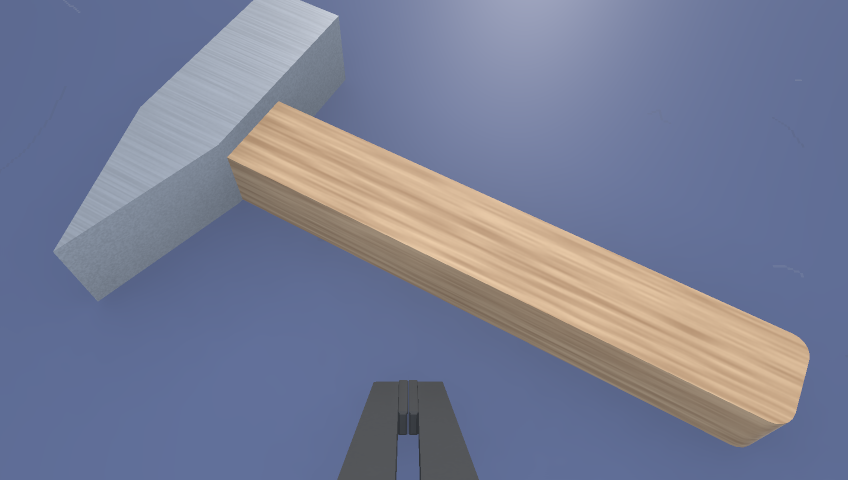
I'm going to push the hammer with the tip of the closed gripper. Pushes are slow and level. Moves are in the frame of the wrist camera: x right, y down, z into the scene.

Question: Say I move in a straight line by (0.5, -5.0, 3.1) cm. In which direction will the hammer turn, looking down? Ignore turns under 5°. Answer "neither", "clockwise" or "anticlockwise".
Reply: anticlockwise
